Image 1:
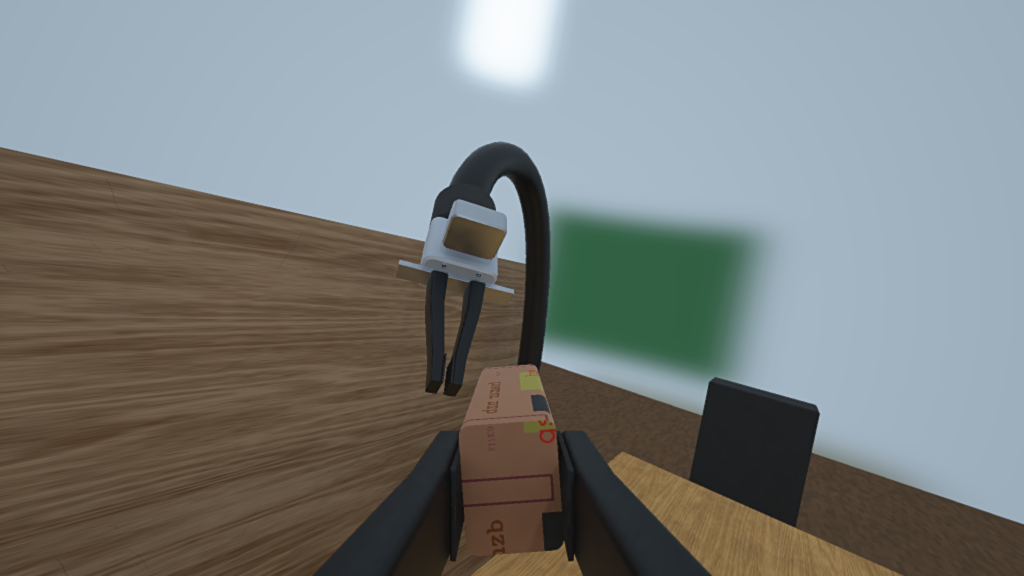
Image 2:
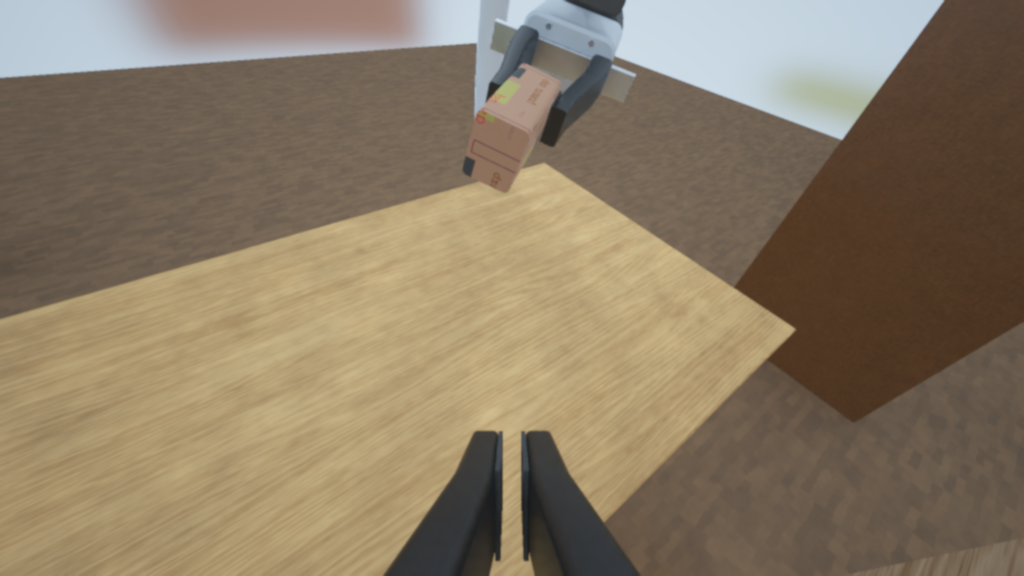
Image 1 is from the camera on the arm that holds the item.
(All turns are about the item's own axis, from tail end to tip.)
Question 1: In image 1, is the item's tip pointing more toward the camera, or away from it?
Away
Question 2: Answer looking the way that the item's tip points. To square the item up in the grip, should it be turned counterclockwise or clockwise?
Clockwise
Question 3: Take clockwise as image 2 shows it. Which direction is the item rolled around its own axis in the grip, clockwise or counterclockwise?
Clockwise
